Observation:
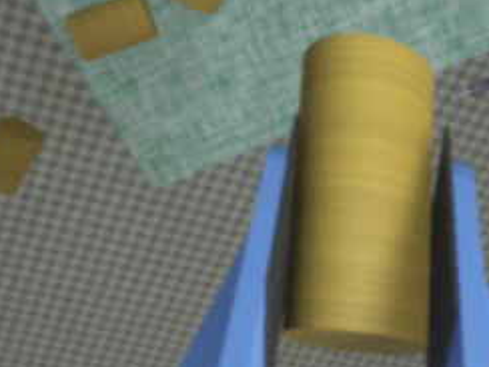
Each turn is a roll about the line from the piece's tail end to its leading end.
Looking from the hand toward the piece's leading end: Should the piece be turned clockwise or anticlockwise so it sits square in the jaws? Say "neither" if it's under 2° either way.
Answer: clockwise
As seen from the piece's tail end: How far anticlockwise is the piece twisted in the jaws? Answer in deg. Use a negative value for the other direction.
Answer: 16.7
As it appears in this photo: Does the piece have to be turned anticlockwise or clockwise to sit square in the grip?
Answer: clockwise
